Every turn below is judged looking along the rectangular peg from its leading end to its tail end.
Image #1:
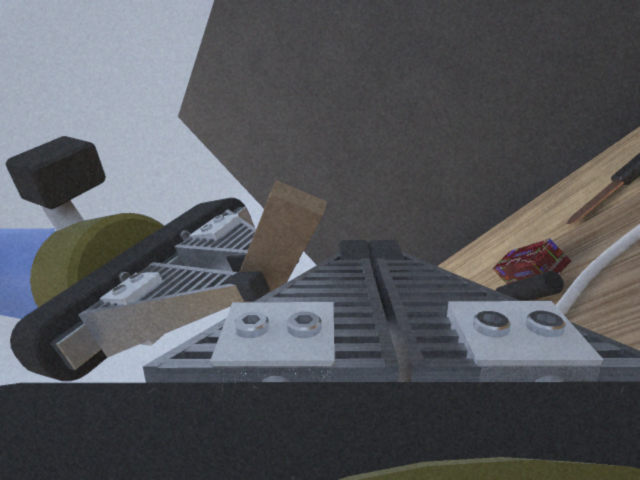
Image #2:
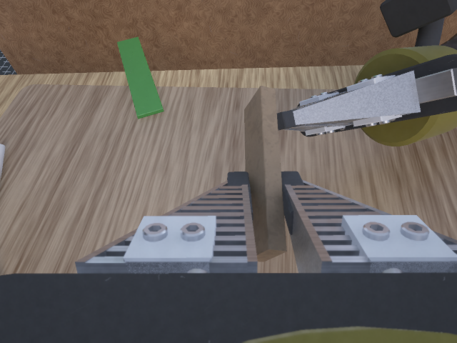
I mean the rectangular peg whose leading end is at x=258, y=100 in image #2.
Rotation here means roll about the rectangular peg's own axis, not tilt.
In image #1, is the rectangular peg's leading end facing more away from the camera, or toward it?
Toward
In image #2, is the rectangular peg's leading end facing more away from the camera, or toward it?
Away
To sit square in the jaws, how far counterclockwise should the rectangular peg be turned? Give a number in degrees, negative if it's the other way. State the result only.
-21
